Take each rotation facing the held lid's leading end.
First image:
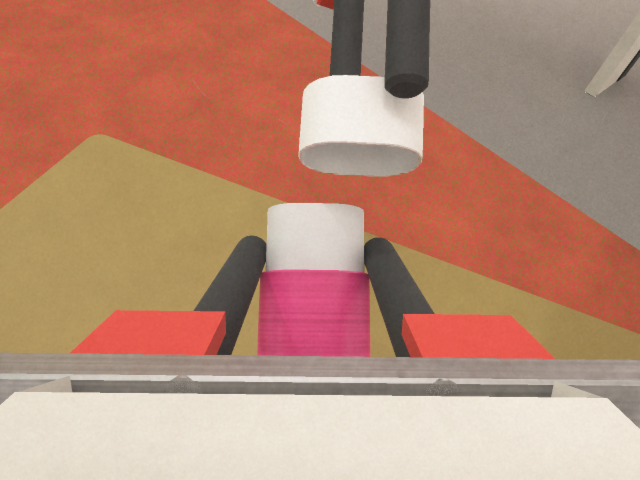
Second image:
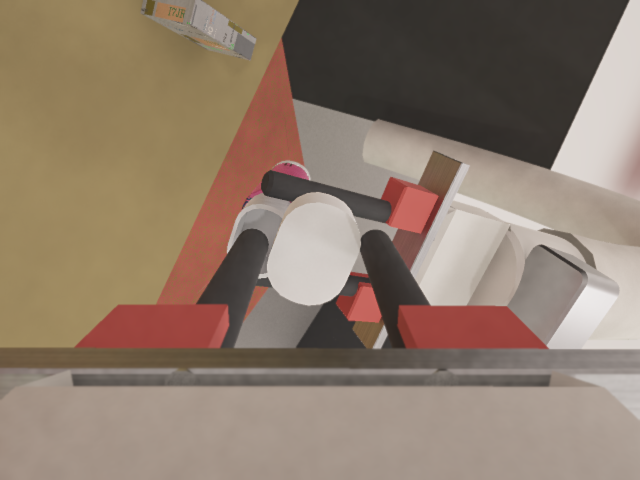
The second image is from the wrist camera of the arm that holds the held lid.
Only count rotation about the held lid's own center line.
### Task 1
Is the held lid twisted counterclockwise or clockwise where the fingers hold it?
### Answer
counterclockwise
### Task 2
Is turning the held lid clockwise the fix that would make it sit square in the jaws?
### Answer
yes
